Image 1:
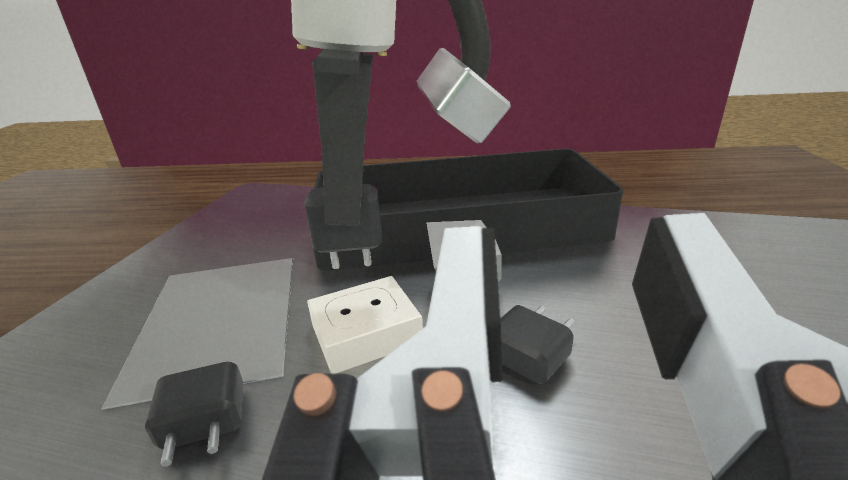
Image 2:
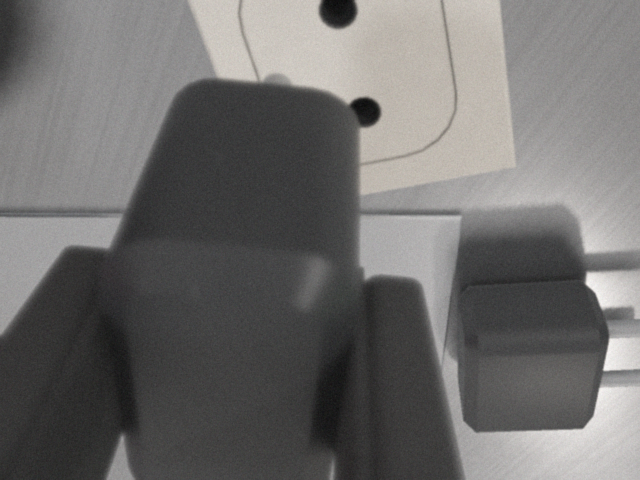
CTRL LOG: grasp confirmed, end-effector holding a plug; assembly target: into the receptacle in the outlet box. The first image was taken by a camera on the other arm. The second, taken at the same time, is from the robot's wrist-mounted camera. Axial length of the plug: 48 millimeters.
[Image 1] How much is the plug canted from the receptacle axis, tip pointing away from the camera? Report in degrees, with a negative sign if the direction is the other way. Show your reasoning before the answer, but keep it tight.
If it were straight, the plug would be seen about 59° from end-on
It's seen about 59° from end-on
Its tail end leans 59 - 59 = 0°
Answer: 0
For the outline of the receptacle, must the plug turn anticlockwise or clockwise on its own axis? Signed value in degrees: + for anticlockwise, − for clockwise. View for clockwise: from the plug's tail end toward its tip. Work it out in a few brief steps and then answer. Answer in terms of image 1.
Across its tip, its midline runs from (332, 267) to (371, 264)
Matched to the receptacle, that would run from (333, 271) to (370, 261)
So it's rolled about 20° clockwise
Answer: 20
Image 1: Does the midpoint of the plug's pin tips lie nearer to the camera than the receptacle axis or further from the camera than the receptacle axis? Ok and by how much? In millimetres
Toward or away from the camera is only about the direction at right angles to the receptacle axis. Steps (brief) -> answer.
Image 1: tip at (352, 266), receptacle at (360, 306)
Image 2: tip at (274, 144), receptacle at (351, 64)
Let g be the gap along the axis, d the offset away from image 1's camera, and s the offset to the right in image 1
s ≈ -1.5 mm
In image 1 it looks 24.6 mm out along the axis: 0.8 g + 0.59 d = 24.6
In image 2 it looks -10.9 mm across the axis (right is positive): -1.0 d - 0.03 s = -10.9
Solving: g = 22.7 mm, d = 10.9 mm
Answer: 10.9 mm further
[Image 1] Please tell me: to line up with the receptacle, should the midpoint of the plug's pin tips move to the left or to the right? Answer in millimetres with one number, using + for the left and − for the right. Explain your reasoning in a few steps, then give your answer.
Tip at (352, 266), receptacle at (360, 306)
Gap along the axis ≈ 22.5 mm
Pushed straight in, it lands at (356, 296)
Its miss has a component of 2.5 px to the left
Scale that way ≈ 1.66 px/mm
Offset = 2.5 / 1.66 = 1.5 mm
Answer: -1.5
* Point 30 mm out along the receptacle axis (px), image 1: (354, 264)
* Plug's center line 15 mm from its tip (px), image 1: (348, 244)
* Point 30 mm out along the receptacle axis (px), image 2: (348, 164)
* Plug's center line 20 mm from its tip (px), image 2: (258, 232)
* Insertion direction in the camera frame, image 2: [0.05, -0.64, 0.76]
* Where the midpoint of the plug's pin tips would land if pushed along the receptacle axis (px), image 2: (287, 73)
